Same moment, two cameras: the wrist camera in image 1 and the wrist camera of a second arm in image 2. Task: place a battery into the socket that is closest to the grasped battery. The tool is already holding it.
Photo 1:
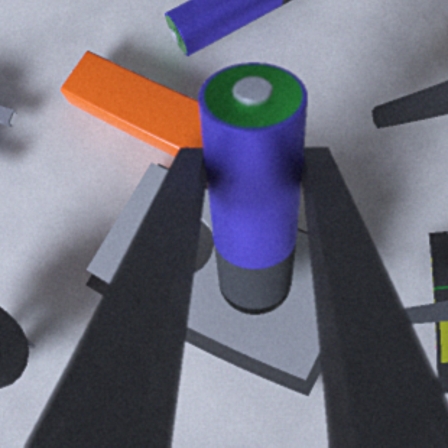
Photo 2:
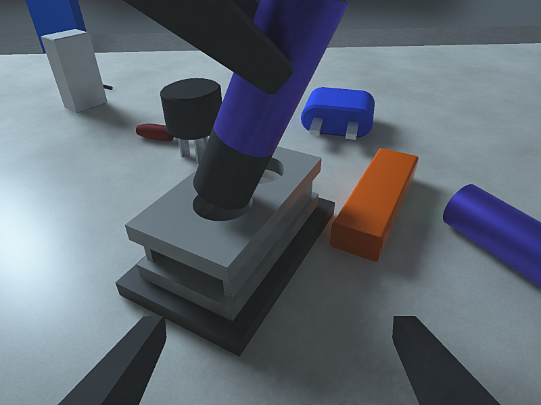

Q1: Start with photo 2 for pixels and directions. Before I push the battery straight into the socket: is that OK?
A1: Not yet. Swing the battery's top 22.9° left and 5.1° farther from the camera, pivoting on its tip. Then push it straight in.
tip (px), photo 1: [255, 277]
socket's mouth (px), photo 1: [255, 280]
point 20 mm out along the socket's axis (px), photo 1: [254, 272]
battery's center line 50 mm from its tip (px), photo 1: [254, 163]
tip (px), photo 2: [221, 189]
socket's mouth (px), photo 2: [222, 202]
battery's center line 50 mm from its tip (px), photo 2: [280, 57]
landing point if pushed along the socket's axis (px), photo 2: [223, 202]
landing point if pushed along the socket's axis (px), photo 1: [255, 279]
